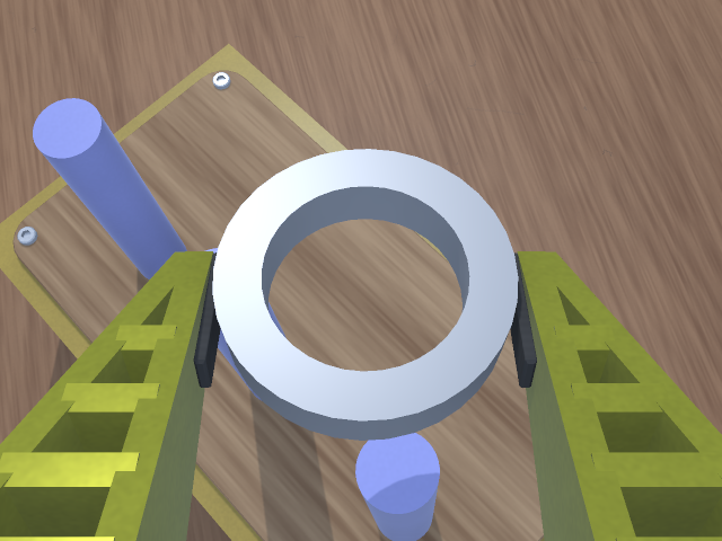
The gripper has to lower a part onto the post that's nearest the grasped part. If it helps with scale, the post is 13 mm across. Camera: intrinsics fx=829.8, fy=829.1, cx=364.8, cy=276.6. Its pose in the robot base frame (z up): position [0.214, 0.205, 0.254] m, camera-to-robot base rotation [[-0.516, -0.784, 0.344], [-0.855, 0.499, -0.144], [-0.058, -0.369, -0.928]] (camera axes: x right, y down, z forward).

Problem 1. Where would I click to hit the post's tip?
[397, 470]
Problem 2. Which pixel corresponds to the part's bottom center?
[365, 302]
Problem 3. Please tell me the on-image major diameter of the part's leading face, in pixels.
284
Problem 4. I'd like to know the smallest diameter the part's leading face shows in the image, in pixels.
256
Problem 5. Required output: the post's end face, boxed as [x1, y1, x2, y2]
[355, 428, 439, 513]
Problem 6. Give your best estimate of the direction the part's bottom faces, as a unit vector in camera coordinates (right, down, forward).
[0.00, 0.46, 0.89]
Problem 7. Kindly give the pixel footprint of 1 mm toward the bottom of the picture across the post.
6.6
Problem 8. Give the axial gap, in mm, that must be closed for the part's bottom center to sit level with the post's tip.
Unclear from nearly end-on: about 36 to 50 mm. A look from the side would help.
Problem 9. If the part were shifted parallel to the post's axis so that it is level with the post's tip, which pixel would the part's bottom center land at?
[380, 391]
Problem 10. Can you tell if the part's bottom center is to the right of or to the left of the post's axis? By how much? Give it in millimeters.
2.5 mm left
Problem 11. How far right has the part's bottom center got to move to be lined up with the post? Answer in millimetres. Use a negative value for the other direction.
2.5
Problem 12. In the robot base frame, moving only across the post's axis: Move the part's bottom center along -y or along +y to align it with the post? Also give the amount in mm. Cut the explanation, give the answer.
4.3 mm +y
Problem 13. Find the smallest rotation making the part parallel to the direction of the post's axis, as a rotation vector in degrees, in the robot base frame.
[-6, -3, 0]
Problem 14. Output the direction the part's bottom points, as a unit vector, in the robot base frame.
[-0.05, 0.10, -0.99]
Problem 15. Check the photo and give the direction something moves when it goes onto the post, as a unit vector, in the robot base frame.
[0.00, 0.00, -1.00]
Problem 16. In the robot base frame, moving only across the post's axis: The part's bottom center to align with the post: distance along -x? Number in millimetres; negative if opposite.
11.9
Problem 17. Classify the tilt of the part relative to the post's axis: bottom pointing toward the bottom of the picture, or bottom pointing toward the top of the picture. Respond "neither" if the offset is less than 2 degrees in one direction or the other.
Down
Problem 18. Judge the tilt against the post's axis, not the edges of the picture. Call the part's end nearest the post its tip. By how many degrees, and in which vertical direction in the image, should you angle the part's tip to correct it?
5.6° up
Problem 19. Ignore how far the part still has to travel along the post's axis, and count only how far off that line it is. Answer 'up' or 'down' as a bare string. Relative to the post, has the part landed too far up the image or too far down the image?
up
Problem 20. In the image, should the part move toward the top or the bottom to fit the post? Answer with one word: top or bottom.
bottom
